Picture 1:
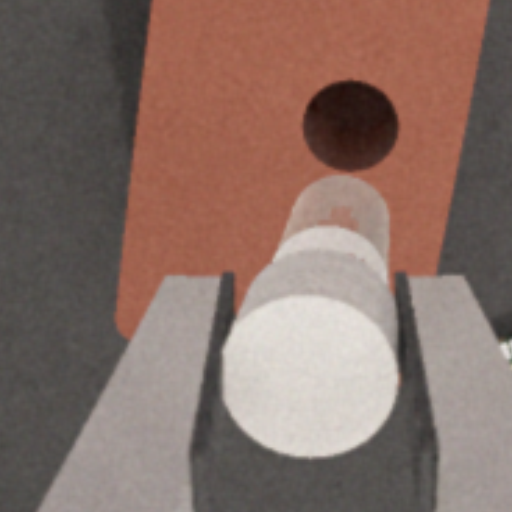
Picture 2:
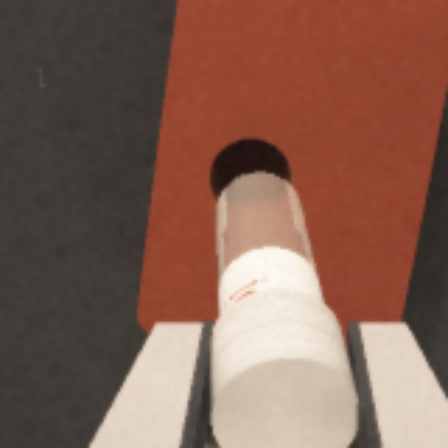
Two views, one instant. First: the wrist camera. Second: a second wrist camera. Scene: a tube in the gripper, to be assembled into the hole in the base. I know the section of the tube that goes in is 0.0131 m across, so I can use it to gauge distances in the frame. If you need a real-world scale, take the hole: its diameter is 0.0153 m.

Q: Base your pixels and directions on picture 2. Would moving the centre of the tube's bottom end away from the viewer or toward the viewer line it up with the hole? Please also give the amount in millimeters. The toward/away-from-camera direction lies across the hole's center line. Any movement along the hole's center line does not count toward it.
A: Away, 3.7 mm

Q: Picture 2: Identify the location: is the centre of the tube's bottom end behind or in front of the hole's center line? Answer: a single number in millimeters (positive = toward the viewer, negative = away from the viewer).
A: 3.7

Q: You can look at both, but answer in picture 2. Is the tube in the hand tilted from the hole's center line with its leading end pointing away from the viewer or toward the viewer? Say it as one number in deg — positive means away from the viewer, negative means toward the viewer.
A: -7

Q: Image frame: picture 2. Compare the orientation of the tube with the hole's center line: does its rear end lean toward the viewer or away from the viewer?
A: Away

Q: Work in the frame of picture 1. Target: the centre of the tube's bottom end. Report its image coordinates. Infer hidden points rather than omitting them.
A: (340, 221)

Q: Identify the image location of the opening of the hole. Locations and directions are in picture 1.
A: (350, 126)

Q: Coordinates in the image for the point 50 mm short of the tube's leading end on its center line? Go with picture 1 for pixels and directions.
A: (311, 360)

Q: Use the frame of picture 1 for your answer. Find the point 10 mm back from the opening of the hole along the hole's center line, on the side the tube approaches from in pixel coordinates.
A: (348, 145)

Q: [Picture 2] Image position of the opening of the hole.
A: (250, 178)

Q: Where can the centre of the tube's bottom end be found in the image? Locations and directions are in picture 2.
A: (258, 209)

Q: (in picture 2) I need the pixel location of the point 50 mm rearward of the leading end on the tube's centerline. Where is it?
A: (283, 395)

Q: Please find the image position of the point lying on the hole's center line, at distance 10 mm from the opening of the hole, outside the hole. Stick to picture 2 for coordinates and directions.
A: (252, 193)

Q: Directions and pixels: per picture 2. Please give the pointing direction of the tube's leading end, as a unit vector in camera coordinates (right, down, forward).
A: [-0.07, -0.27, 0.96]

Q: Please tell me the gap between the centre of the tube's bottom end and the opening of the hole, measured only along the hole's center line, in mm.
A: 31.1 mm

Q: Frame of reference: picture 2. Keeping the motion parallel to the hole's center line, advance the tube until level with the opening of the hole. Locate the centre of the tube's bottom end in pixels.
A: (251, 158)

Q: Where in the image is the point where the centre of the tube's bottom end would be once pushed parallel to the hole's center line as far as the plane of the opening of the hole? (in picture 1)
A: (349, 149)

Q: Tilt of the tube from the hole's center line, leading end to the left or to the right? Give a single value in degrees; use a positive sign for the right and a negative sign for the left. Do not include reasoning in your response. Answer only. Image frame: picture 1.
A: 1
